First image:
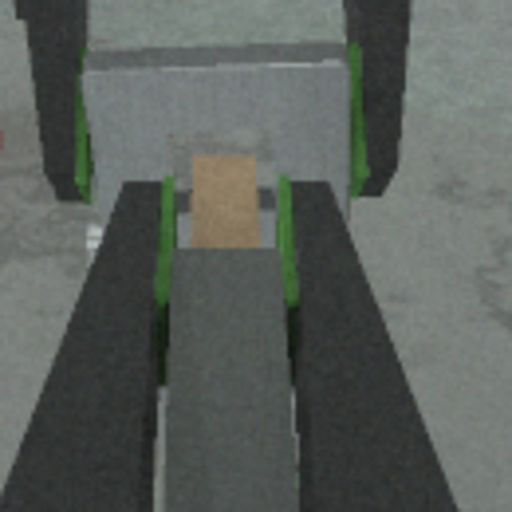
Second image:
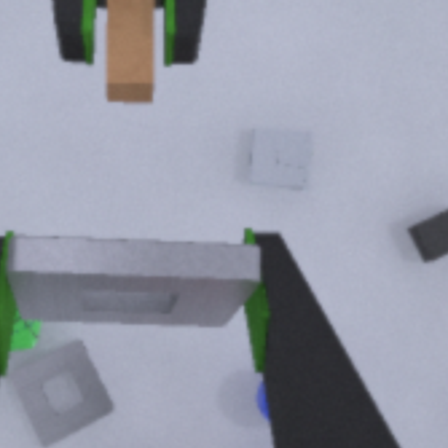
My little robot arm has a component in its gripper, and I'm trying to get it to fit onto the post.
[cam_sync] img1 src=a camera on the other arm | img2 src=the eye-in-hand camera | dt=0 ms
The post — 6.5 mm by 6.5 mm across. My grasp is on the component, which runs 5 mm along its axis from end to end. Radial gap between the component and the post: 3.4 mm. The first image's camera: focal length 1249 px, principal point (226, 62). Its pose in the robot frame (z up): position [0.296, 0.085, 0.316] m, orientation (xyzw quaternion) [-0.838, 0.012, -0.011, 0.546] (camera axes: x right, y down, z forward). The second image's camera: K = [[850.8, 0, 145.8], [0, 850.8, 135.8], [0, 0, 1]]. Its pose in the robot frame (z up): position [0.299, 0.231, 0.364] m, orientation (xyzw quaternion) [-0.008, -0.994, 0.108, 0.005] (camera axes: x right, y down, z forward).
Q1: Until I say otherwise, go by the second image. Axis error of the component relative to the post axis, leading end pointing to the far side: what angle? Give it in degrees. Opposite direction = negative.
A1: 2
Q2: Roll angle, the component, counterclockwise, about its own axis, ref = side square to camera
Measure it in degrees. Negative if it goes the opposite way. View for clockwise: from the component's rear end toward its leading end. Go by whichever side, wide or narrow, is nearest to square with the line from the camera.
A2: -2
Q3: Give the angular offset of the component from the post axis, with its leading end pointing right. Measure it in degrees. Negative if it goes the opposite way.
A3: 1
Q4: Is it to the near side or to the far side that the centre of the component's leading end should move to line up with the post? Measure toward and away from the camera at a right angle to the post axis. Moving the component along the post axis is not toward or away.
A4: near side
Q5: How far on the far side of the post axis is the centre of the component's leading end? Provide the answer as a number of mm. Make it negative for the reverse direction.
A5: 15.5
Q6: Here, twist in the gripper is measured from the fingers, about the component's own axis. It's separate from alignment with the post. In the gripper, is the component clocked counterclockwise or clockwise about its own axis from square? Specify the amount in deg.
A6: clockwise, 3 degrees
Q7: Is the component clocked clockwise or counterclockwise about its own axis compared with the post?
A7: clockwise
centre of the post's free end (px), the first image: (223, 180)
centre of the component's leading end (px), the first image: (221, 172)
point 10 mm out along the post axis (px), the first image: (222, 125)
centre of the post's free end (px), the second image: (129, 93)
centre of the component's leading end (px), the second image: (129, 270)
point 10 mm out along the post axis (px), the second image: (129, 161)
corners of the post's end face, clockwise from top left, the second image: (105, 83), (154, 83), (153, 102), (106, 102)
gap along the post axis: 21.2 mm
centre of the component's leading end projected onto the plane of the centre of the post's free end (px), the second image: (130, 134)
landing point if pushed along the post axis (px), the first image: (223, 289)
